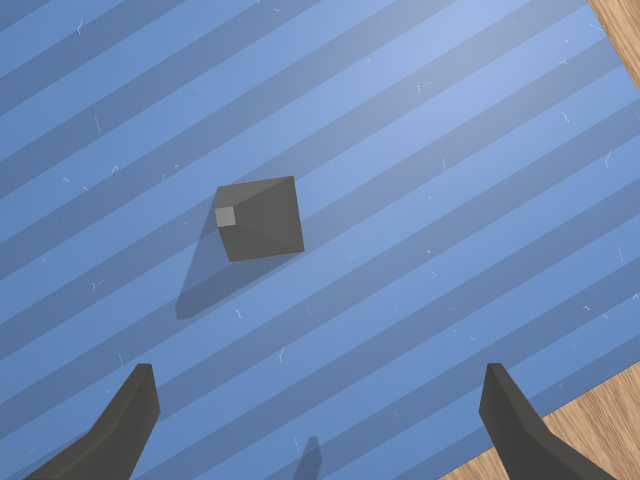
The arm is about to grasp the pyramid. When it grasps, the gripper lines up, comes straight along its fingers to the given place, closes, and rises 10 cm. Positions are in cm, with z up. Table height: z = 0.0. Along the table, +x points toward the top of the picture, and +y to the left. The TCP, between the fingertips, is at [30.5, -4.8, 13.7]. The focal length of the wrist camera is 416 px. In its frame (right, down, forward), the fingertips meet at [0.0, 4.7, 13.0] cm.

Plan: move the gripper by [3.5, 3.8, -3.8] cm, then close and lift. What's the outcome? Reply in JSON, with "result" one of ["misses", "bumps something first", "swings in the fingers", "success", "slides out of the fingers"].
{"result": "misses"}
